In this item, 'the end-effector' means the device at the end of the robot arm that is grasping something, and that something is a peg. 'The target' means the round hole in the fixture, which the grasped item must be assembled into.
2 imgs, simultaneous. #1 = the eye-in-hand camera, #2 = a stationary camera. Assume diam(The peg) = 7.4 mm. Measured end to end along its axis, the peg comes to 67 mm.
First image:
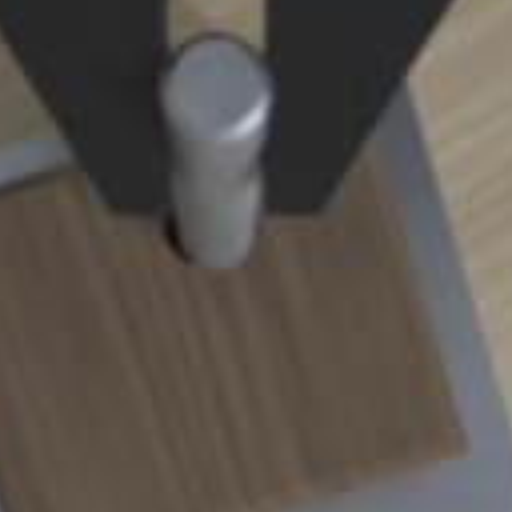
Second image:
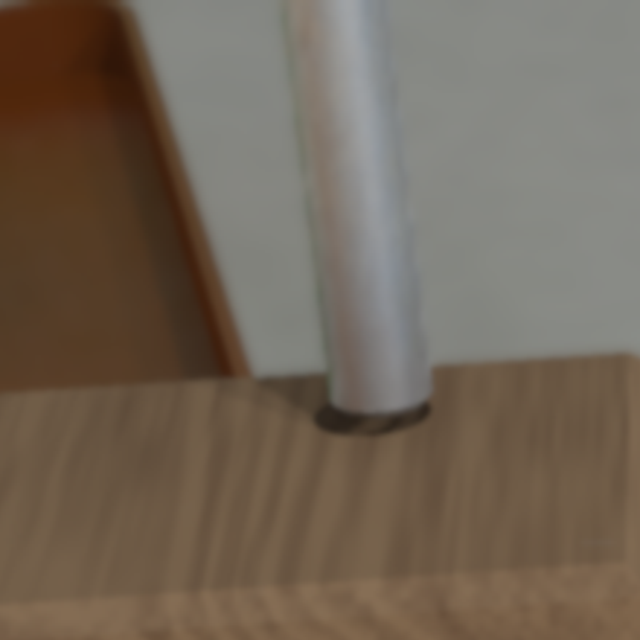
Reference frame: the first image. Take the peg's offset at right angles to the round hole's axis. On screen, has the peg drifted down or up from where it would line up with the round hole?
Down

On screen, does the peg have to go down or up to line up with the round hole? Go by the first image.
Up
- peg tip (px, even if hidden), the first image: (215, 234)
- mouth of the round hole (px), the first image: (202, 224)
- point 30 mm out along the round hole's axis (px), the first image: (199, 172)
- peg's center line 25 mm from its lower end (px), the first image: (215, 193)
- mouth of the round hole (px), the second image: (372, 414)
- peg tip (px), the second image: (382, 402)
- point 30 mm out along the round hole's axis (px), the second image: (322, 10)
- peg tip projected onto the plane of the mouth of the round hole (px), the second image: (384, 421)
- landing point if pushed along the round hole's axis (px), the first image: (215, 237)
